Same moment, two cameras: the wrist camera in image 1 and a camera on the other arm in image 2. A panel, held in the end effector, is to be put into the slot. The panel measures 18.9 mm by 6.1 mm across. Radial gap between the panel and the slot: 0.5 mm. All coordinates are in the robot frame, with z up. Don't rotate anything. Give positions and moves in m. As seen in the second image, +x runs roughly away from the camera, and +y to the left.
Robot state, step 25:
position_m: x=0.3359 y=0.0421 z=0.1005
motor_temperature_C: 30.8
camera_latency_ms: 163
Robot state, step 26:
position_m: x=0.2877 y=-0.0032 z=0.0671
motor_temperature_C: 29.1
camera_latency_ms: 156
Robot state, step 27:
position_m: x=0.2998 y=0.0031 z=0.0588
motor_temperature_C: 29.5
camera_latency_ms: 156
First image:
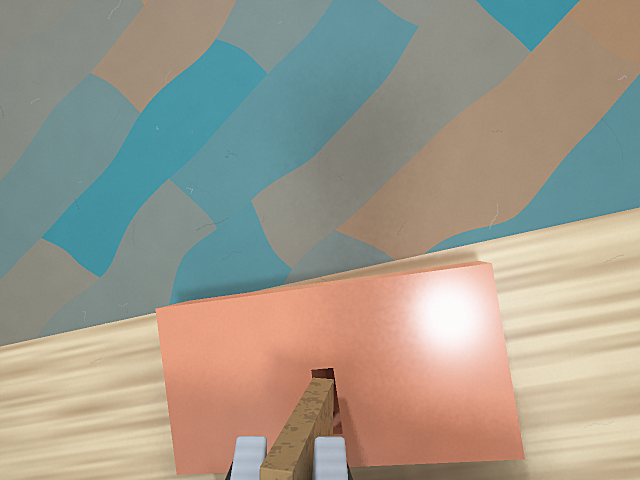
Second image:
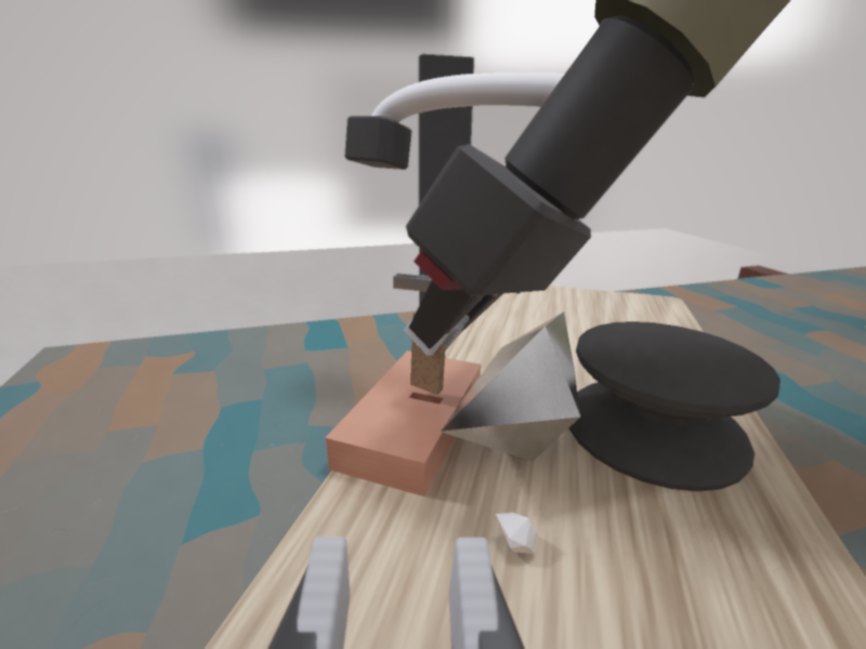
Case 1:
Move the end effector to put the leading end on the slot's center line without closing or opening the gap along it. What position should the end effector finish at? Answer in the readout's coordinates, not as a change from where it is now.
x=0.2997 y=0.0033 z=0.0588

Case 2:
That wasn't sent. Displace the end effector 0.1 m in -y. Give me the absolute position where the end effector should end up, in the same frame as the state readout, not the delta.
x=0.2998 y=-0.0969 z=0.0588

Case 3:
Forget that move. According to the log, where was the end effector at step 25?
x=0.3359 y=0.0421 z=0.1005
